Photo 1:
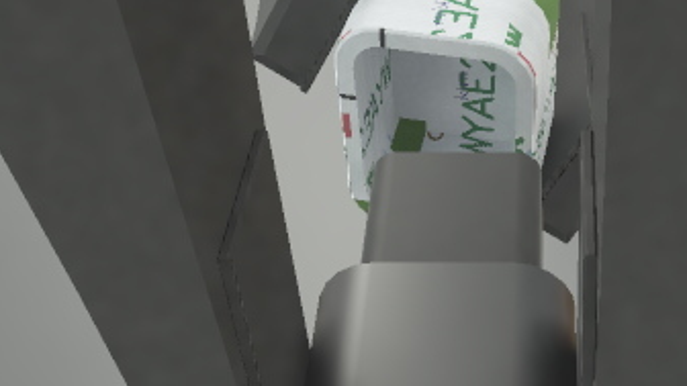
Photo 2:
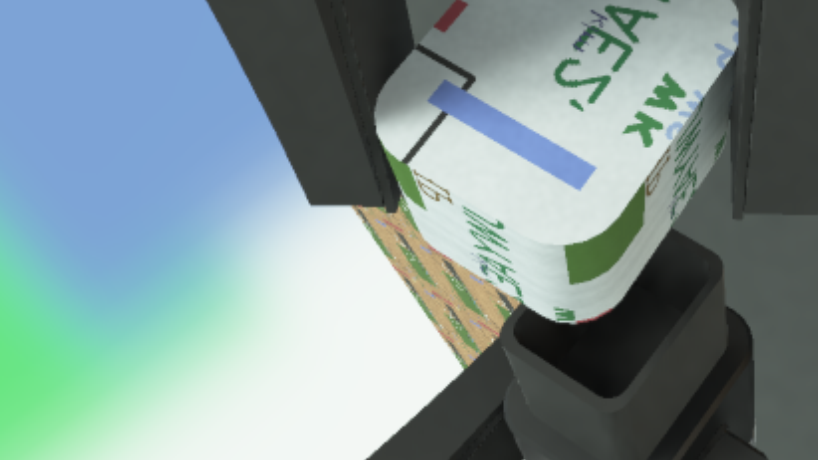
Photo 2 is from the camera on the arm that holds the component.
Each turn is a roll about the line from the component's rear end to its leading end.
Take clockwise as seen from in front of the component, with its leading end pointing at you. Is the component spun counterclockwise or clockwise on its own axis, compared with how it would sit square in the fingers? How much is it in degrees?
31° counterclockwise

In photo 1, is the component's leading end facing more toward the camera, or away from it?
toward

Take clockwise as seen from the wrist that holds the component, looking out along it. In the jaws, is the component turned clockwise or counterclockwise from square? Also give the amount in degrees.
31° clockwise

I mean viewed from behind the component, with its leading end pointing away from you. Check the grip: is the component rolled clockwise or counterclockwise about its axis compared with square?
clockwise

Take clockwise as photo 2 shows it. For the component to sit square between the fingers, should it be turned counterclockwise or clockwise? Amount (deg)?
31° counterclockwise
